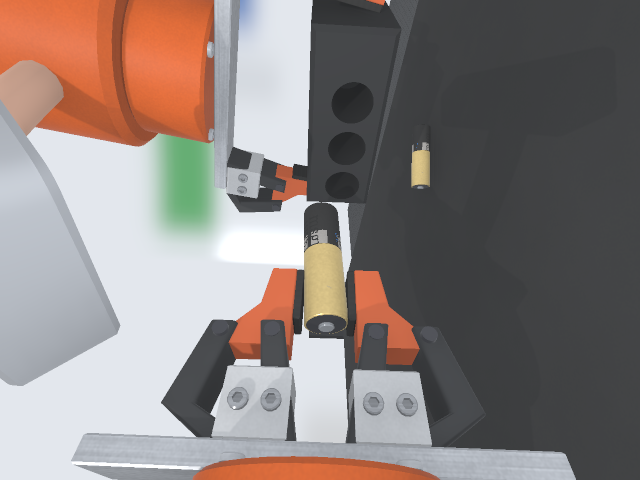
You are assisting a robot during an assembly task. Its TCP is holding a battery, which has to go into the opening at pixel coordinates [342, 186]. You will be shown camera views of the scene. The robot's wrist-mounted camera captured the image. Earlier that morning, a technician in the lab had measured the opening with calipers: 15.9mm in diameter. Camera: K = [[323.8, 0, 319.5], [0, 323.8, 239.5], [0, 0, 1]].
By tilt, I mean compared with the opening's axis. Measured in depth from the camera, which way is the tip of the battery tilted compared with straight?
Toward the camera

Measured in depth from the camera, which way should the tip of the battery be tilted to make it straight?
Away from the camera

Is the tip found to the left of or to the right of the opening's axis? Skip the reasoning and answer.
left

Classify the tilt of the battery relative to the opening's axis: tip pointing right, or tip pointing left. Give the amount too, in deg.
2° left

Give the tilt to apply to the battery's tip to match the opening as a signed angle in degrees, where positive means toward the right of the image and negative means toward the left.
+2°

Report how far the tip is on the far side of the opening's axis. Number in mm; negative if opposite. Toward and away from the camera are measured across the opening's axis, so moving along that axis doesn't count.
-2.3

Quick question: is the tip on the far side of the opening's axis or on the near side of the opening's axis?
near side

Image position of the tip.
[320, 214]

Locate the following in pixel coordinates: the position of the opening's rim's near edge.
[342, 172]

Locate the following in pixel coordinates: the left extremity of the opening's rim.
[325, 186]

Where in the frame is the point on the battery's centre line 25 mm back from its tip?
[323, 262]

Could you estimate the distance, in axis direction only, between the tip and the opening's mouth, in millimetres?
21.1

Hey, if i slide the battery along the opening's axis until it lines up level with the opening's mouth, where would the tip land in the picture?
[320, 183]

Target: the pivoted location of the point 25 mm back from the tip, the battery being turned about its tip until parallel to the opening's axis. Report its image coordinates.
[320, 260]
